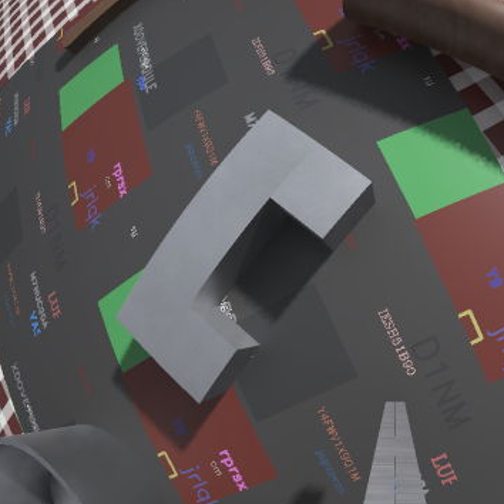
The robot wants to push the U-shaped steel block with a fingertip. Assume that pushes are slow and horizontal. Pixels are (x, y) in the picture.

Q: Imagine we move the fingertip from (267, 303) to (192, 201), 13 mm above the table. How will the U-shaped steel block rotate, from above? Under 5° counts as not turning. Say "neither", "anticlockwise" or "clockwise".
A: clockwise
